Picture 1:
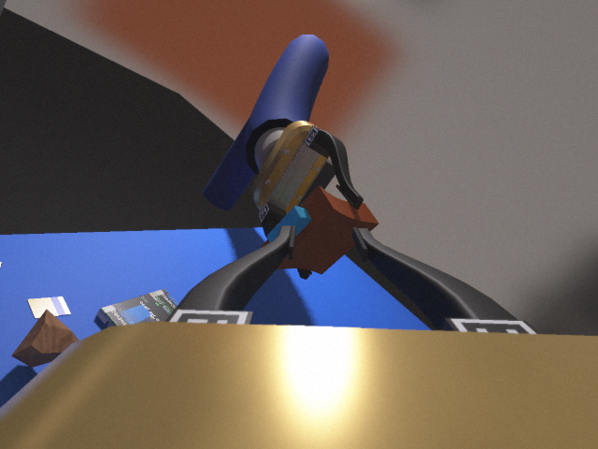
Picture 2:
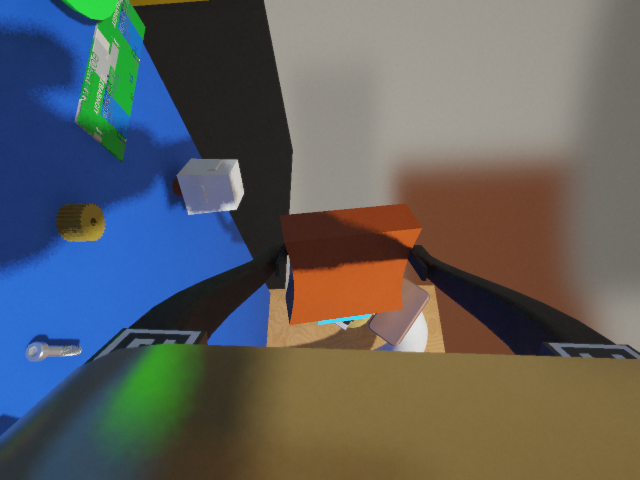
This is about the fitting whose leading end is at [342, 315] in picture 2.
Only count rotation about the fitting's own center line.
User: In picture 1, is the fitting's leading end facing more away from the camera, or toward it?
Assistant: Toward

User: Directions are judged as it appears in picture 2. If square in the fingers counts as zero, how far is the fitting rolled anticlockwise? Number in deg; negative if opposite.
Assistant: 12.2
